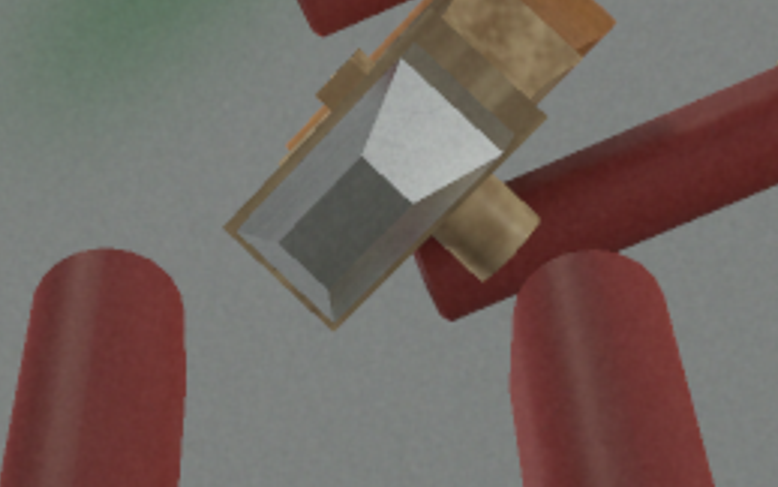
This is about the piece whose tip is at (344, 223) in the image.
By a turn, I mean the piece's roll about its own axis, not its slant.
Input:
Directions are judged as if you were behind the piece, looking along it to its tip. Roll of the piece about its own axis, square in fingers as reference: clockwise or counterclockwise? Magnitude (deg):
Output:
24° clockwise
